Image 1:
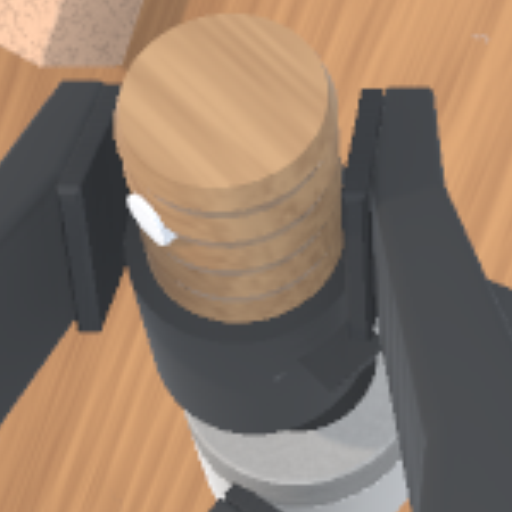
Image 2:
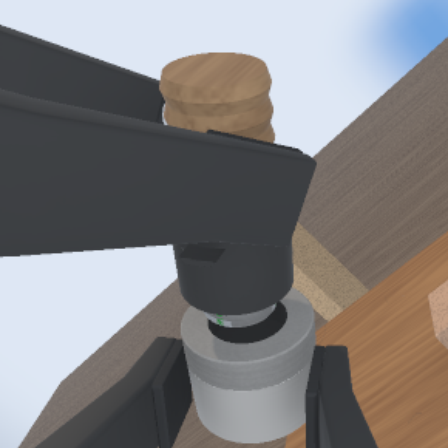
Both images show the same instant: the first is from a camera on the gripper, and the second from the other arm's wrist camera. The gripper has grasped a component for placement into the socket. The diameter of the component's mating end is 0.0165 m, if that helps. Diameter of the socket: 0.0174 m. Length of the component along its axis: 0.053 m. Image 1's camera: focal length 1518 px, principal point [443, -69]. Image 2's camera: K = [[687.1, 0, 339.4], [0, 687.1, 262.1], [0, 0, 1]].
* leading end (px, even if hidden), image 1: [266, 354]
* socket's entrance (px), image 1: [302, 357]
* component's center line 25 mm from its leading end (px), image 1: [249, 250]
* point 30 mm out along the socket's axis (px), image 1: [282, 236]
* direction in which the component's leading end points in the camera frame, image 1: [-0.02, 0.64, 0.77]
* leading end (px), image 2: [239, 304]
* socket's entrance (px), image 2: [247, 317]
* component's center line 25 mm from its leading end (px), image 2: [229, 206]
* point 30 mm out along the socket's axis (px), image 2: [231, 196]
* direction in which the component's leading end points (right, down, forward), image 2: [0.00, 0.83, 0.56]
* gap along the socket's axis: 0.7 mm
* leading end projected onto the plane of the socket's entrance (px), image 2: [240, 307]
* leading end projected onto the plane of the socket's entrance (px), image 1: [266, 356]
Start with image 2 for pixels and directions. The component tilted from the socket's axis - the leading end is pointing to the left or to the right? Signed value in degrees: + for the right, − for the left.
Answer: -1
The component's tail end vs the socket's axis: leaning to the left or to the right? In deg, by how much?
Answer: 1° right
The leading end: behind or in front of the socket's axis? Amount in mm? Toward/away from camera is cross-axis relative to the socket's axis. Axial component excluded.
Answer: 3.9 mm behind
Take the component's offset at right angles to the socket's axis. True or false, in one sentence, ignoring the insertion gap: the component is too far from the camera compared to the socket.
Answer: True, it is too far from the camera.
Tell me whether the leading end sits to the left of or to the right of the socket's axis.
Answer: left
